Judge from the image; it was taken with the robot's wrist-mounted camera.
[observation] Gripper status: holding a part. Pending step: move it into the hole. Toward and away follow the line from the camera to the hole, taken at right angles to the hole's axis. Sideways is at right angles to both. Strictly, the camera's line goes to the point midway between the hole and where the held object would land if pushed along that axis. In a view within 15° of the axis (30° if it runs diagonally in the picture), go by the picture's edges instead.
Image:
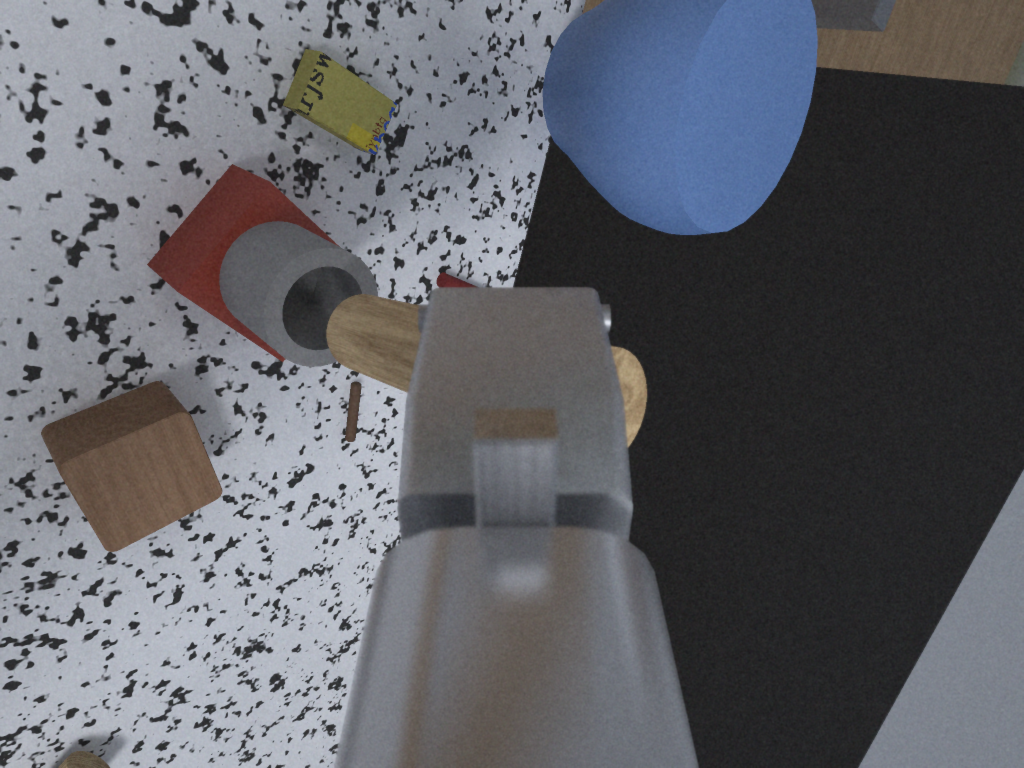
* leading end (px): (363, 332)
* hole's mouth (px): (324, 309)
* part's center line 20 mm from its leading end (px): (392, 341)
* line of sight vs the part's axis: 28°
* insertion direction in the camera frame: [-0.66, -0.39, 0.64]
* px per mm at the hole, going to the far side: 2.5
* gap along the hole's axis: 20.5 mm
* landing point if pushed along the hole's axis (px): (332, 312)

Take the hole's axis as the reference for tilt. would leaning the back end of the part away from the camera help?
yes

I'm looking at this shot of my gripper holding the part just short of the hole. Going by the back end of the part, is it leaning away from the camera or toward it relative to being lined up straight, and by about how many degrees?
Toward the camera, 11°

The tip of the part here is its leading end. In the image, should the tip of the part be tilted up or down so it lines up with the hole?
up

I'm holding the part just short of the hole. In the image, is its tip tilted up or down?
Down

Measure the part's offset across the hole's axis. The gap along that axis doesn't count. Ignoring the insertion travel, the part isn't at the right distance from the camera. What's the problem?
It's too far from the camera.

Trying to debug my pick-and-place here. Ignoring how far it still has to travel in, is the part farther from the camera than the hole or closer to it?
Farther
